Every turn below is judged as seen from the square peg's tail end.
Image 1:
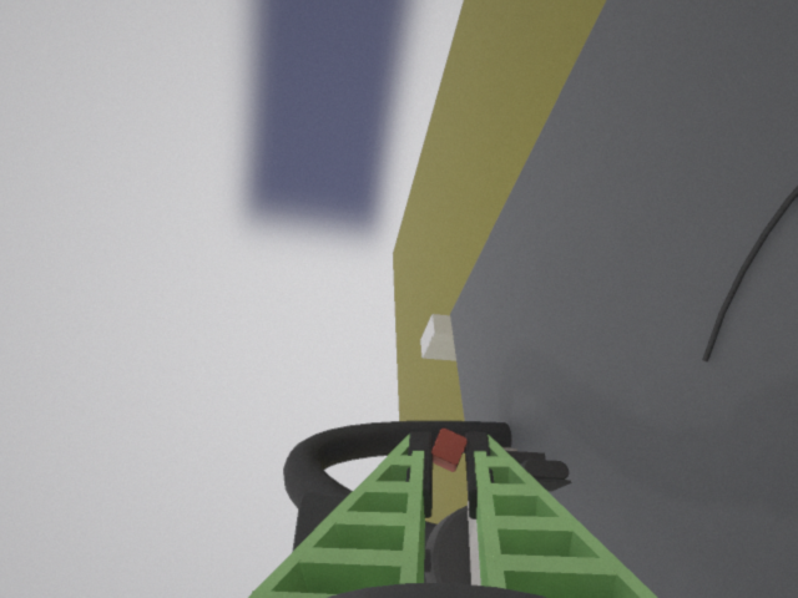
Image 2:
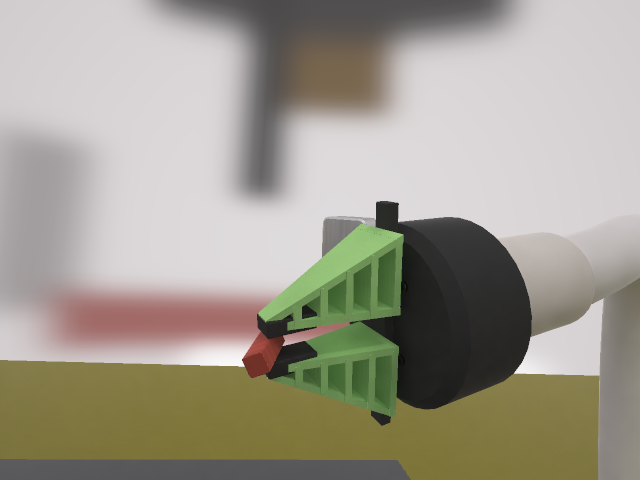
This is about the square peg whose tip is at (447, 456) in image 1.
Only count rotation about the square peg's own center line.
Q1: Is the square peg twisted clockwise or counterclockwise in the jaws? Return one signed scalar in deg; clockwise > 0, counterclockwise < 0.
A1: 23
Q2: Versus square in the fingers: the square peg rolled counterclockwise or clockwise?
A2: clockwise
